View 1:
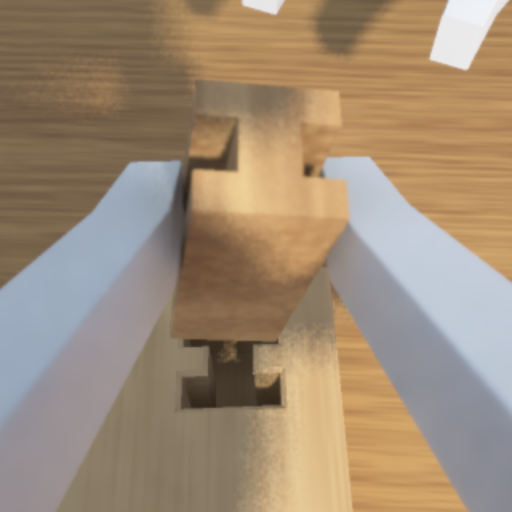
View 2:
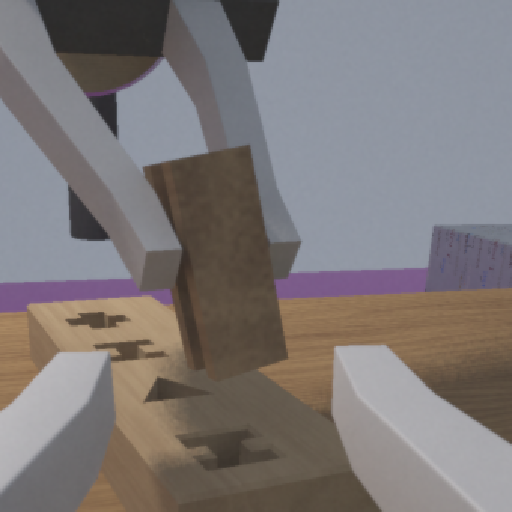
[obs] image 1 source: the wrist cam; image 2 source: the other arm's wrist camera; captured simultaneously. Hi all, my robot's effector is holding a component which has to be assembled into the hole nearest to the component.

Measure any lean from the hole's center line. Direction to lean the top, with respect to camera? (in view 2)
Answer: Toward the camera.
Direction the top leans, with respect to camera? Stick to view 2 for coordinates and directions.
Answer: Away from the camera.
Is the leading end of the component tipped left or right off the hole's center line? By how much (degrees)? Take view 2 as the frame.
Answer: Right, 13 deg
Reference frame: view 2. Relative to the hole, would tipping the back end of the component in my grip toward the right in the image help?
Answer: Yes
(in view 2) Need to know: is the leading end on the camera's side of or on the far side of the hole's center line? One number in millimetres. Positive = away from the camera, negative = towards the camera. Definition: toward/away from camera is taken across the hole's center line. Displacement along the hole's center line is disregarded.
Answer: -2.6
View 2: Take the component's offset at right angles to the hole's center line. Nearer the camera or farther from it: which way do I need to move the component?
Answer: Farther from it.
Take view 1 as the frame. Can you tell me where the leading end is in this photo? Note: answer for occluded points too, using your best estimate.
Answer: [223, 290]
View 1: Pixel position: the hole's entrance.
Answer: [230, 358]
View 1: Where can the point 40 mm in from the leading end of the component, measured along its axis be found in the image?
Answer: [261, 174]
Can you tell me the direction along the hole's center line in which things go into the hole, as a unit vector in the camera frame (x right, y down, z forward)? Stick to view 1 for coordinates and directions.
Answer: [0.02, 0.57, 0.82]
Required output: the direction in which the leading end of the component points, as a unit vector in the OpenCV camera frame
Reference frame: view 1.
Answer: [-0.17, 0.45, 0.87]
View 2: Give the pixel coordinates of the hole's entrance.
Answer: [229, 445]
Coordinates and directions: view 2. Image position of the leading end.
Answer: [236, 363]
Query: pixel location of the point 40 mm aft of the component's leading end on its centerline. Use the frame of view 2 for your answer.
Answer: [200, 187]
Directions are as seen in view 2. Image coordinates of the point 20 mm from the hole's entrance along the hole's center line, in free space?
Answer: [232, 369]
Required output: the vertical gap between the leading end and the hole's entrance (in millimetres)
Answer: 22.4 mm
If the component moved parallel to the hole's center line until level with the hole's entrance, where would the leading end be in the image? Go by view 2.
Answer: [233, 450]
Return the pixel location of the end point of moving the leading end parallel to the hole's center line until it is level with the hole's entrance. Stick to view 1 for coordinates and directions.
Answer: [231, 345]
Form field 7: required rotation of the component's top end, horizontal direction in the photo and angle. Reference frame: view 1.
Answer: Left, 10°
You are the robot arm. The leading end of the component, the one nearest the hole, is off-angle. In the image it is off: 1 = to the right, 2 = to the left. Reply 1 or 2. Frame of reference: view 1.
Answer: 2
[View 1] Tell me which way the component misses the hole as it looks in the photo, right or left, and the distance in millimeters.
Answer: Right, 0.6 millimeters
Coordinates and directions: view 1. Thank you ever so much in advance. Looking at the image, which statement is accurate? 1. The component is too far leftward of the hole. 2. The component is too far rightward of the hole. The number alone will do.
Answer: 2
